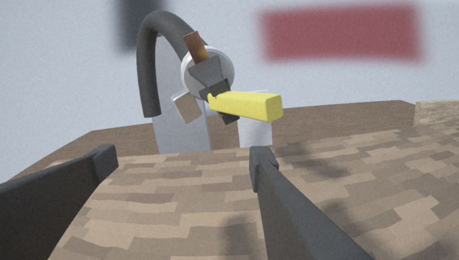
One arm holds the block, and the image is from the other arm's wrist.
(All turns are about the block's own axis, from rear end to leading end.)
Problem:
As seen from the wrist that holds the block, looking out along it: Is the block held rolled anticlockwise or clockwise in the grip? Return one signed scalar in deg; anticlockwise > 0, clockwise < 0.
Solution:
17
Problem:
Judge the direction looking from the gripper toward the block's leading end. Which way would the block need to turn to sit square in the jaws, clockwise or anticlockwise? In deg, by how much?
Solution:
Clockwise, 17 degrees
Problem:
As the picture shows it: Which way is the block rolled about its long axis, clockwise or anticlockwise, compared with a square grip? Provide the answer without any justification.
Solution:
Clockwise
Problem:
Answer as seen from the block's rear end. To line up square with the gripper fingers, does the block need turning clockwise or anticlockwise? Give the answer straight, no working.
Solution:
Clockwise
